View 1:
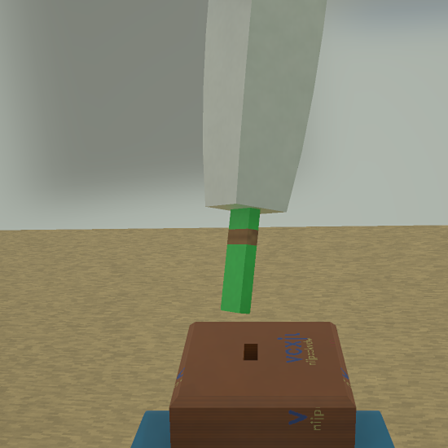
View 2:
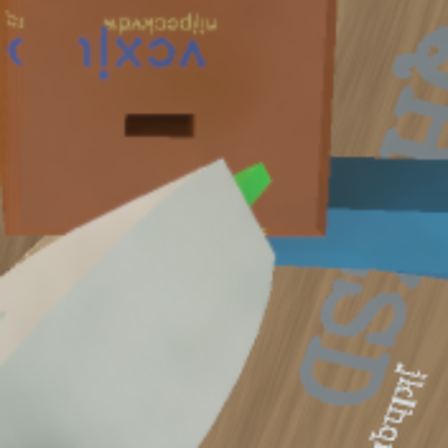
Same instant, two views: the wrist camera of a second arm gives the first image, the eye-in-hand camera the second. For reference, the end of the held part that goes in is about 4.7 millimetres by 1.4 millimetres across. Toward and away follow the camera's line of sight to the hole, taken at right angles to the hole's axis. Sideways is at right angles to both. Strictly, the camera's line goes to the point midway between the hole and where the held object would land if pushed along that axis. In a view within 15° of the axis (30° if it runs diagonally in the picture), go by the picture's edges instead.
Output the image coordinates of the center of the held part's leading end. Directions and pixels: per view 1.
(234, 312)
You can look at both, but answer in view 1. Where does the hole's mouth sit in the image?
(250, 351)
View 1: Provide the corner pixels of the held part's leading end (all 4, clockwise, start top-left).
(220, 310), (230, 311), (250, 314), (239, 313)
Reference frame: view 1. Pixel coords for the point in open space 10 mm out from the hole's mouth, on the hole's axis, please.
(250, 278)
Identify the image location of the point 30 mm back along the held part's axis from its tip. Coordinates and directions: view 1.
(259, 68)
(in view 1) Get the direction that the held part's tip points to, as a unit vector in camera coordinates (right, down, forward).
[-0.10, 0.99, -0.08]
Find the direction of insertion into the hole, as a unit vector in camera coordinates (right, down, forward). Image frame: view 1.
[0.00, 0.96, 0.27]
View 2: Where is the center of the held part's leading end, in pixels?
(237, 184)
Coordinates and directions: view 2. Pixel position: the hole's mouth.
(159, 125)
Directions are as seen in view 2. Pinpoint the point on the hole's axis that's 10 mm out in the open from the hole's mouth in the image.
(175, 173)
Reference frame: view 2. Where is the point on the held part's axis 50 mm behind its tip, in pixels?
(25, 427)
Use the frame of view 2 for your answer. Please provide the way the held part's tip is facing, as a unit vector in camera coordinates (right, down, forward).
[0.34, -0.12, 0.93]
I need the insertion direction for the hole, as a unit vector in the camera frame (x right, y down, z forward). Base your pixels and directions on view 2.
[0.00, -0.24, 0.97]
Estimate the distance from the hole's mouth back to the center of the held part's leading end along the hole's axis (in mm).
7.4 mm
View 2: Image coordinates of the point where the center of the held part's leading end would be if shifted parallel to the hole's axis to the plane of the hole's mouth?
(223, 148)
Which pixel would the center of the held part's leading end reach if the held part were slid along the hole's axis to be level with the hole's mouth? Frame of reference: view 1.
(235, 368)
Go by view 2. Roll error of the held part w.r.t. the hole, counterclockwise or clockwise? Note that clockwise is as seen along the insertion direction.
Counterclockwise
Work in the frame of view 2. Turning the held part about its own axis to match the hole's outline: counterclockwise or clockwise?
Clockwise
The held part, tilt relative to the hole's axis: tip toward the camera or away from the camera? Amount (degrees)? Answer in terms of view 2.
Away, 12.7°
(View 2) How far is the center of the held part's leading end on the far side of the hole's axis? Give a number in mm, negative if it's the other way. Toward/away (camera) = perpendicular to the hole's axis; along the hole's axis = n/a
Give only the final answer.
3.3
